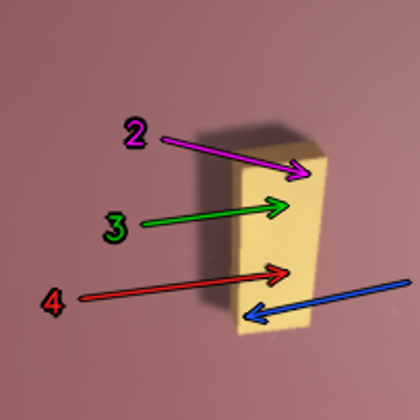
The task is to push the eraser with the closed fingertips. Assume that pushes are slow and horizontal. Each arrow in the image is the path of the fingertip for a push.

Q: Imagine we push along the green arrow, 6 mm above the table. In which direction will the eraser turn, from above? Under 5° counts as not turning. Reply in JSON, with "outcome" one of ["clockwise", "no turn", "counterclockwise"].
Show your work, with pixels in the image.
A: The push goes from (143, 224) to (285, 205).
In the image, it goes mostly right.
The center of mass is at (273, 243).
The push's line passes above the center of mass.
Pushing right, above the center of mass, turns it clockwise.
Answer: {"outcome": "clockwise"}
